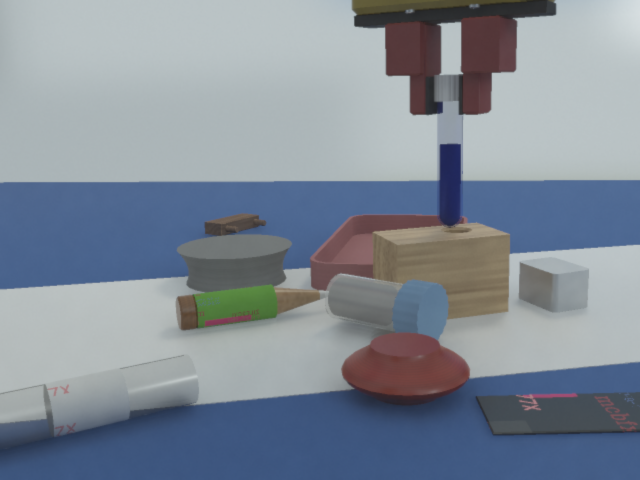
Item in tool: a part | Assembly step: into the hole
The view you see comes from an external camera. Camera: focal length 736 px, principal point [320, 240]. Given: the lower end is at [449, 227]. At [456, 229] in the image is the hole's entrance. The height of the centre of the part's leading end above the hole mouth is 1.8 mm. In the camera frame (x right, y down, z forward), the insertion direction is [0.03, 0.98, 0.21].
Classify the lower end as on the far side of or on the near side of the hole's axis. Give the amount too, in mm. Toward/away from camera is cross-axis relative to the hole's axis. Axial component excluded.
Can't tell exactly from this view: probably between 6.0 mm to the near side and 7.0 mm to the far side. A closer look or another angle would help.

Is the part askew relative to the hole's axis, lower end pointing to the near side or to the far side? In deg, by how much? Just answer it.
0°

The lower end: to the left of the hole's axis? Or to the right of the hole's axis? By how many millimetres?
3.6 mm left

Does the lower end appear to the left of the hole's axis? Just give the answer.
Yes
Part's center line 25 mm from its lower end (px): [450, 182]
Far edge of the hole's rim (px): [456, 227]
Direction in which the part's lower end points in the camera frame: [0.03, 0.98, 0.21]
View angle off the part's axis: 79°
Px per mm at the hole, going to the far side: 0.4
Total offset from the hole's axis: 4.2 mm
